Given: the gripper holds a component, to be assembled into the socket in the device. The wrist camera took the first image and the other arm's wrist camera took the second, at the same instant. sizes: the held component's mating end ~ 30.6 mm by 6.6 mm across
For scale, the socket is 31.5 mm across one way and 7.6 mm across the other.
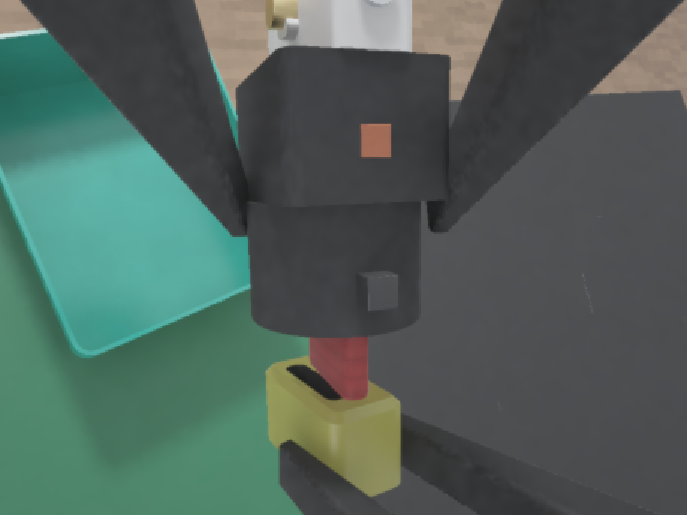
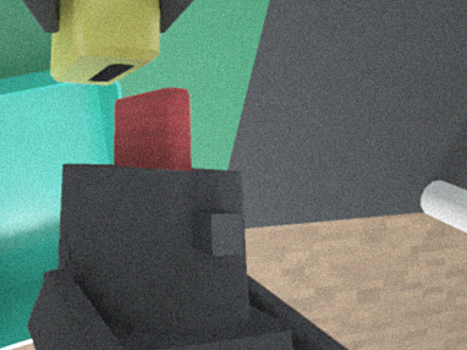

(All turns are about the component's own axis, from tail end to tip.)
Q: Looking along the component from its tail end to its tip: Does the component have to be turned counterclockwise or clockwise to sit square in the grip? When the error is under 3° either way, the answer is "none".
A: Clockwise
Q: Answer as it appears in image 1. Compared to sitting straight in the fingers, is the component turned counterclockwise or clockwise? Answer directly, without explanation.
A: Counterclockwise
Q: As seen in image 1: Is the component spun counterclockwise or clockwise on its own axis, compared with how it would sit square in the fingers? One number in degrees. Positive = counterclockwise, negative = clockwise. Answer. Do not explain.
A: +19
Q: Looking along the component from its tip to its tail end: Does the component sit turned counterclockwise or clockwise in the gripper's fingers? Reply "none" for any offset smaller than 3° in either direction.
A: Clockwise
